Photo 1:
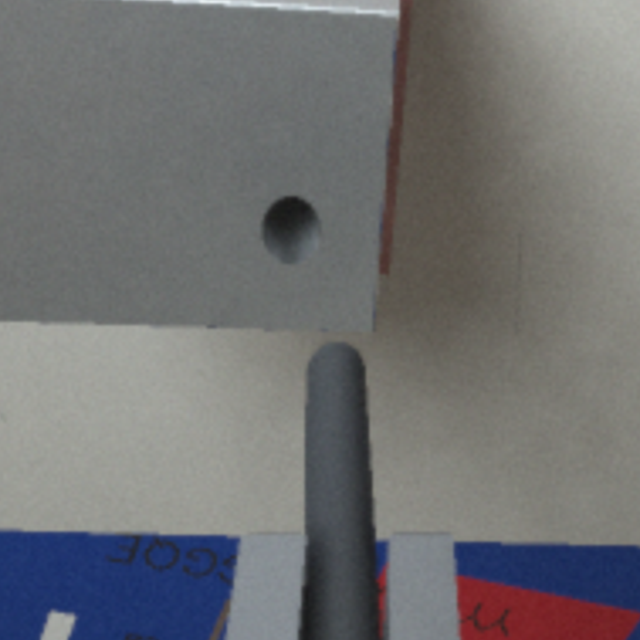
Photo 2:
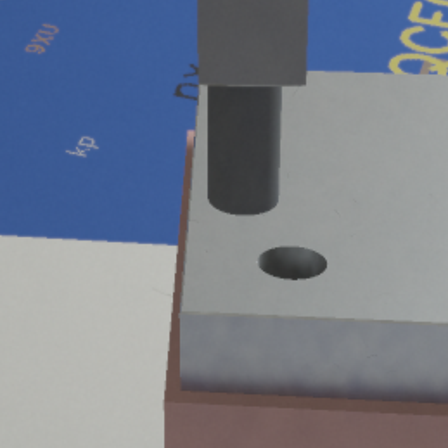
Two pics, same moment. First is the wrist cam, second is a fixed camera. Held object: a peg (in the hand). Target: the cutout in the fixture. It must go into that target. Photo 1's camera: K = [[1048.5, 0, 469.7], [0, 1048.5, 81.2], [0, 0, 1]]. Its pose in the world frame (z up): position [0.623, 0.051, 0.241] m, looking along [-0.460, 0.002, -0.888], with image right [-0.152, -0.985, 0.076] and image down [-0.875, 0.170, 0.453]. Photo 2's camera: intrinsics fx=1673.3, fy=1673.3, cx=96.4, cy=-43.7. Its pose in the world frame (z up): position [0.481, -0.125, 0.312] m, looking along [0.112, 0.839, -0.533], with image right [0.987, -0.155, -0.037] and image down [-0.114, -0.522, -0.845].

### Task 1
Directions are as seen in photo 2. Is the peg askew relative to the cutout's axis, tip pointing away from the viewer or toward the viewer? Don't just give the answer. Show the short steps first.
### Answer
If it were straight, the peg would be seen about 50° from end-on
It's seen about 46° from end-on
Its rear end leans 50 - 46 = 4° toward the viewer, so its tip points away from the viewer
Answer: Away

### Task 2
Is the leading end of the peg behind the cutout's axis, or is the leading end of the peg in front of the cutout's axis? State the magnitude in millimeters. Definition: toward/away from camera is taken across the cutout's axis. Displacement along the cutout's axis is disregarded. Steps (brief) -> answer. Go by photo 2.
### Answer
Photo 2: tip at (243, 198), cutout at (292, 262)
Photo 1: tip at (335, 375), cutout at (291, 231)
Let g be the gap along the axis, d the offset away from photo 2's camera, and s the offset to the right in photo 2
s ≈ -8.3 mm
In photo 2 it looks 9.7 mm out along the axis: 0.74 g + 0.68 d + 0.01 s = 9.7
In photo 1 it looks 8.1 mm across the axis (right is positive): -1.0 d - 0.08 s = 8.1
Solving: g = 20.1 mm, d = -7.4 mm
Answer: 7.4 mm in front

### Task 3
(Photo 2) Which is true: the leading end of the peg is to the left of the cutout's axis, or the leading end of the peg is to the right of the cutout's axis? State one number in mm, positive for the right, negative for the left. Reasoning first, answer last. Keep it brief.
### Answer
Tip at (243, 198), cutout at (292, 262)
Gap along the axis ≈ 20.2 mm
Pushed straight in, it lands at (242, 291)
Its miss has a component of 49.5 px to the left
Scale that way ≈ 6.0 px/mm
Offset = 49.5 / 6.0 = 8.2 mm
Answer: -8.2
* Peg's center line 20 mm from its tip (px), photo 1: (338, 499)
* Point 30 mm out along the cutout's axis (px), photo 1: (271, 378)
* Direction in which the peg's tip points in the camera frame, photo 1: [-0.13, -0.45, 0.88]
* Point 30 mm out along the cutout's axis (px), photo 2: (296, 122)
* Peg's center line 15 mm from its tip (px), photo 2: (244, 127)
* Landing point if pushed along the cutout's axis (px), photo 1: (341, 279)
